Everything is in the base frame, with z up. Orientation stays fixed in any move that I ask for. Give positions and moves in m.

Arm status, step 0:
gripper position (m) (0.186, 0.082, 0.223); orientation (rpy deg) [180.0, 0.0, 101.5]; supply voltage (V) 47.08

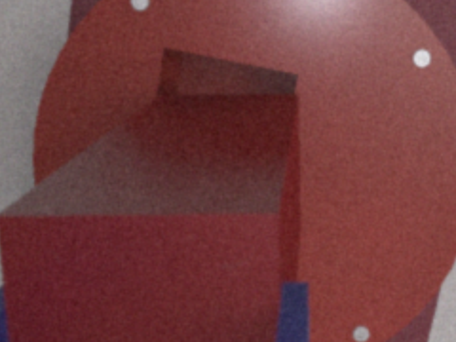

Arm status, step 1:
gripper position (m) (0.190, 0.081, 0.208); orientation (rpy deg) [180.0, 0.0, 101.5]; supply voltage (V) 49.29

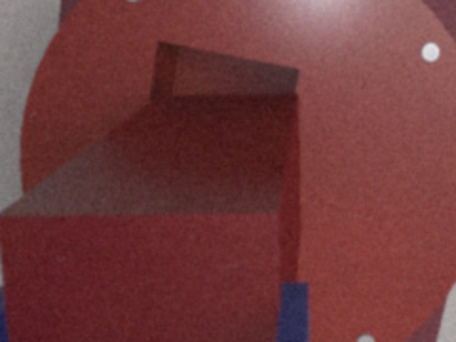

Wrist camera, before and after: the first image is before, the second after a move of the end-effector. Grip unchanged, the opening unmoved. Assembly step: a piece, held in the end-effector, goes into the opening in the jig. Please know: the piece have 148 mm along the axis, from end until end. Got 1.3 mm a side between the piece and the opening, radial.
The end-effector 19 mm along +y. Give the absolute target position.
(0.190, 0.100, 0.208)
